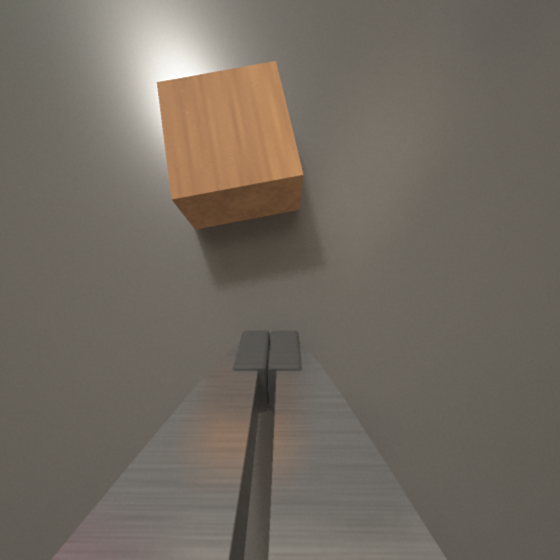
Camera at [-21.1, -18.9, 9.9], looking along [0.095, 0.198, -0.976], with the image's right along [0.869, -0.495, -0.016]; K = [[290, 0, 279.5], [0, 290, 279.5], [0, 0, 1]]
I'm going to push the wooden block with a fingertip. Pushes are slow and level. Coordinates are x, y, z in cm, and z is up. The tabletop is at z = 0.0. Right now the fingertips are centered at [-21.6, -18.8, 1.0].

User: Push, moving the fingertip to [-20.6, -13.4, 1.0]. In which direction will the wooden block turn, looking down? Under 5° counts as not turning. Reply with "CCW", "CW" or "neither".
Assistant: CW

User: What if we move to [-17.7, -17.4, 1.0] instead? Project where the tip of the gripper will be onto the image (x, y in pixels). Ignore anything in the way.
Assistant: [355, 251]
